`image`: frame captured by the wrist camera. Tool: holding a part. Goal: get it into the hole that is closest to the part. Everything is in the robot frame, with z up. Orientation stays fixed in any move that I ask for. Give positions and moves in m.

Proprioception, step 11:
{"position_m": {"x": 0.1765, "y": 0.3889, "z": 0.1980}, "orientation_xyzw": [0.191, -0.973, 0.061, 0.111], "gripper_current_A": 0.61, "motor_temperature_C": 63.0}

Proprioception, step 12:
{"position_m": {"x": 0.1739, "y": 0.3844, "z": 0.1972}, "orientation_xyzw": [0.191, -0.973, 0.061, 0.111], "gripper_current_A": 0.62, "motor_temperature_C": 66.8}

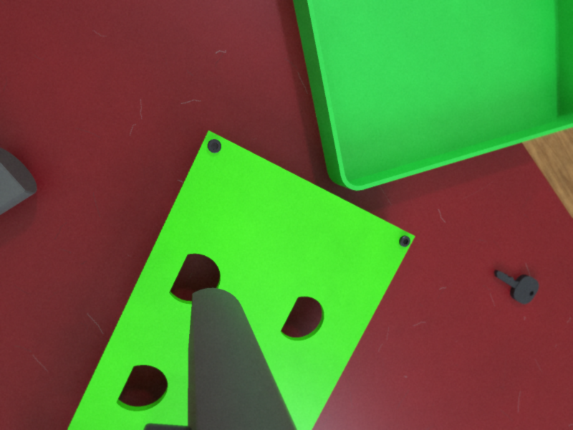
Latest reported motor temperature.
66.8 C

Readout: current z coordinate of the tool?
0.1972

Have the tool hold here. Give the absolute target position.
{"x": 0.1739, "y": 0.3844, "z": 0.1972}
